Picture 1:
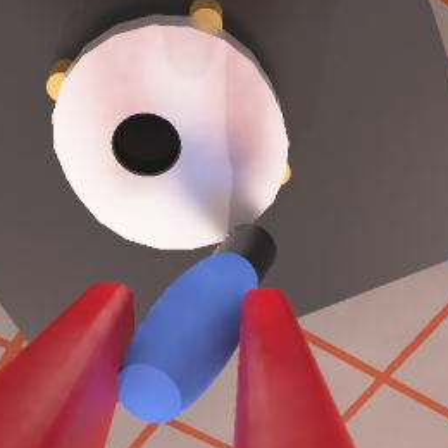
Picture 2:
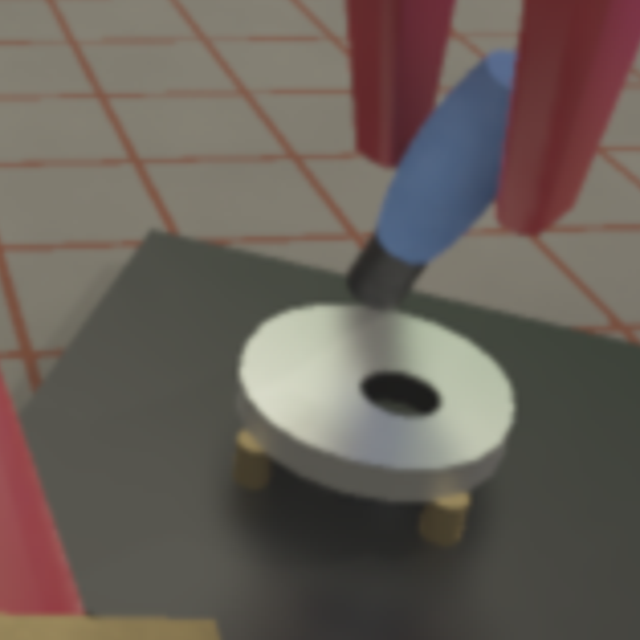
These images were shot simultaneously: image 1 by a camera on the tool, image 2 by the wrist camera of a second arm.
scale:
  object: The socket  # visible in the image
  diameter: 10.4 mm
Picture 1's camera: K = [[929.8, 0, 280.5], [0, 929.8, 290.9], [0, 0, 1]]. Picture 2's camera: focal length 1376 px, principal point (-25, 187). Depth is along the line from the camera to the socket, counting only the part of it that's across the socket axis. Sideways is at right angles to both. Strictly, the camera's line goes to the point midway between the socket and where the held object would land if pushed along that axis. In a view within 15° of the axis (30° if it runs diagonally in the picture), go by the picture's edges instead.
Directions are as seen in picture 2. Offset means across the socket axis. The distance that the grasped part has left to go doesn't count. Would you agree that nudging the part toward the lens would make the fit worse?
No

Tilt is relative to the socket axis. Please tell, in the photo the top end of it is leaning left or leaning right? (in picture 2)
right

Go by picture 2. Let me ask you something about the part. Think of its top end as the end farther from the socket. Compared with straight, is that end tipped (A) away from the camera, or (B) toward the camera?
B

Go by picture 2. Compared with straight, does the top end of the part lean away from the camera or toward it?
toward

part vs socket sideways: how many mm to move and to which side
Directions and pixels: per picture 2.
7 mm, right
